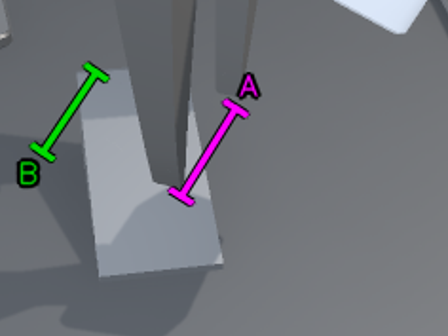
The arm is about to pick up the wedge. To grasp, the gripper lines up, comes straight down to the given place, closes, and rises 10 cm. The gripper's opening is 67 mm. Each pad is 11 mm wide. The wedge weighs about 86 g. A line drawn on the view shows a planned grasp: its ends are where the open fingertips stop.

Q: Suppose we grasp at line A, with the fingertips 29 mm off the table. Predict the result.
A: The fingers miss it, and close on air.
